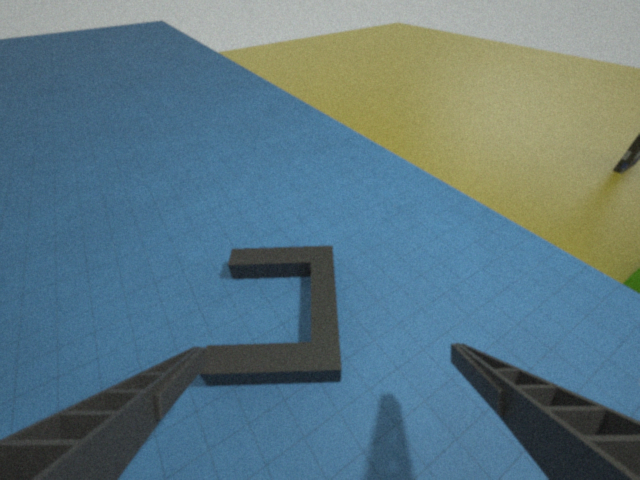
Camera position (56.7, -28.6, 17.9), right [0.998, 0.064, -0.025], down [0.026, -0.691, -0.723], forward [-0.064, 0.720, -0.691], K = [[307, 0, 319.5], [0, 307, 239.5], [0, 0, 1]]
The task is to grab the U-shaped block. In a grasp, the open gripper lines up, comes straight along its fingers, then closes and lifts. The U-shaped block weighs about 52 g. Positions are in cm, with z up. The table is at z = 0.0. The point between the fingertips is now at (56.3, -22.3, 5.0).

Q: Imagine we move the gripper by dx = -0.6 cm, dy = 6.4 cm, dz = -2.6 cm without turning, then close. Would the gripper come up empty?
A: Yes
